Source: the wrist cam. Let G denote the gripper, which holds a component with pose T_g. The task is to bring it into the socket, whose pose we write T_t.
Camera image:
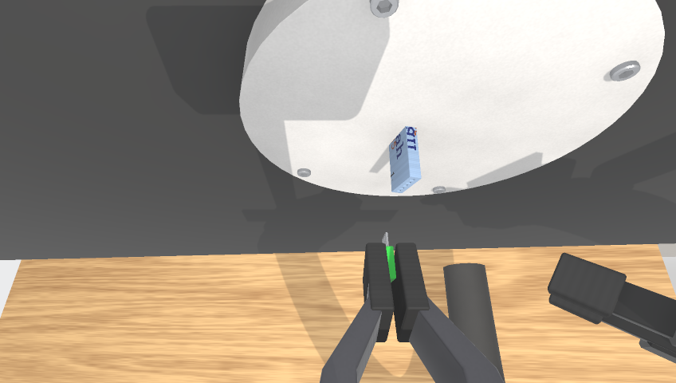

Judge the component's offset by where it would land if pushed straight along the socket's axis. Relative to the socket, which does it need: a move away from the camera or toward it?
toward
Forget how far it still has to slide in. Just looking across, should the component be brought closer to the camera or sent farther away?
closer
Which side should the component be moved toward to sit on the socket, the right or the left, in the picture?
right
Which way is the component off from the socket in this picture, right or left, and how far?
Left, 9.0 mm
